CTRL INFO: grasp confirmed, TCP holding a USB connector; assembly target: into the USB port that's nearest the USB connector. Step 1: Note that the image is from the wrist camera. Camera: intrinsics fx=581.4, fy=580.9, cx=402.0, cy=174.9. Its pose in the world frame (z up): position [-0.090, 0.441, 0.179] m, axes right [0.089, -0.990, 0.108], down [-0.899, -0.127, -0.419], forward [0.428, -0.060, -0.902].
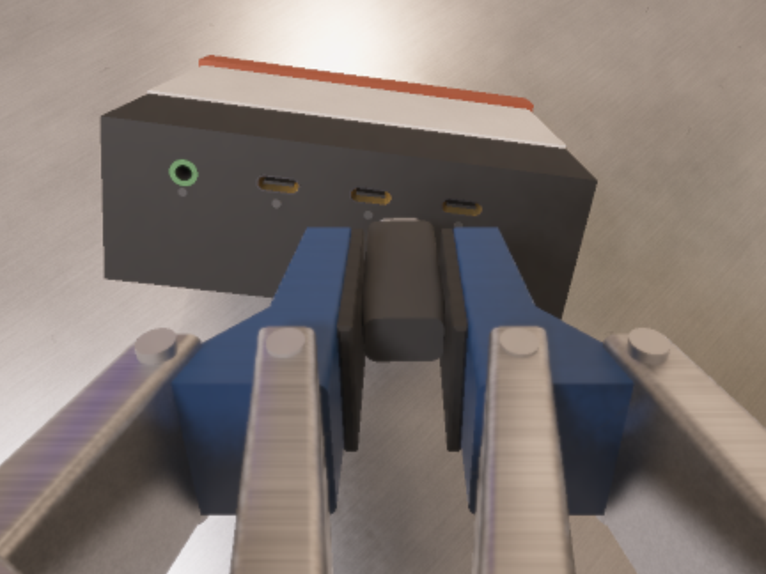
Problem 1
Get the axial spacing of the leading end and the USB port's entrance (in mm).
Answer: 11.3 mm

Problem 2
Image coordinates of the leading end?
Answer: (400, 223)

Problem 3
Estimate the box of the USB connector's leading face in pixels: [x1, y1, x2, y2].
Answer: [380, 217, 419, 228]

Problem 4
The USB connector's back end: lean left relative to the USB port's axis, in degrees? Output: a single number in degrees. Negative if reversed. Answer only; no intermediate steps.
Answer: 0

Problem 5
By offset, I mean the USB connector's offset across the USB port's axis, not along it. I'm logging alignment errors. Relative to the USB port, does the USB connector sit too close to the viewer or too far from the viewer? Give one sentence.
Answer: It sits too far from the viewer.

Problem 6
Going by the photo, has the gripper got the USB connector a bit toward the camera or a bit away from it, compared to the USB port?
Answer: A bit away from the camera, 1.4 mm.

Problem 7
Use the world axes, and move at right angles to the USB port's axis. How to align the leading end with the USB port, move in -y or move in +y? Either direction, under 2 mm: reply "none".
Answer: +y

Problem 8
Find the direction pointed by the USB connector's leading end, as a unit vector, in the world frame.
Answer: [0.73, 0.01, -0.69]

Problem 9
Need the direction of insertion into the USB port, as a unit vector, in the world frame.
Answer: [0.69, 0.00, -0.72]

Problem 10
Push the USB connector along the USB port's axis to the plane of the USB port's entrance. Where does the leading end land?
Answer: (399, 203)

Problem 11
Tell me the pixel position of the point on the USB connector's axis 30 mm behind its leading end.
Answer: (402, 307)

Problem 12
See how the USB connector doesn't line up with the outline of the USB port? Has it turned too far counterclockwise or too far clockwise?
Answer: counterclockwise

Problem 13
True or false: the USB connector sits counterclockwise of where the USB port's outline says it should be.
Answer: True.

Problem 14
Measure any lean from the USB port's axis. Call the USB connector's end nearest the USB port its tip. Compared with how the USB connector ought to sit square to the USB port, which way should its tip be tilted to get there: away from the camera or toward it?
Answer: Away from the camera

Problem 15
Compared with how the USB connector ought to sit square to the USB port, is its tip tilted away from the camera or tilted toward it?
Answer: Toward it

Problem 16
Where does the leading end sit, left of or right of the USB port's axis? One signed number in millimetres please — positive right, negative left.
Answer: 6.4

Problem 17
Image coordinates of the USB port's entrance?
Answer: (370, 196)

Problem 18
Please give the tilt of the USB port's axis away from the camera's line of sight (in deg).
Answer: 21 degrees

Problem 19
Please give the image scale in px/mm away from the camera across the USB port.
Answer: 4.2

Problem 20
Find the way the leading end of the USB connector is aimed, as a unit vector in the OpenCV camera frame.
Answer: [-0.02, -0.37, 0.93]

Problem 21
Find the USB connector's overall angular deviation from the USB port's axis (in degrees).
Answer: 3 degrees
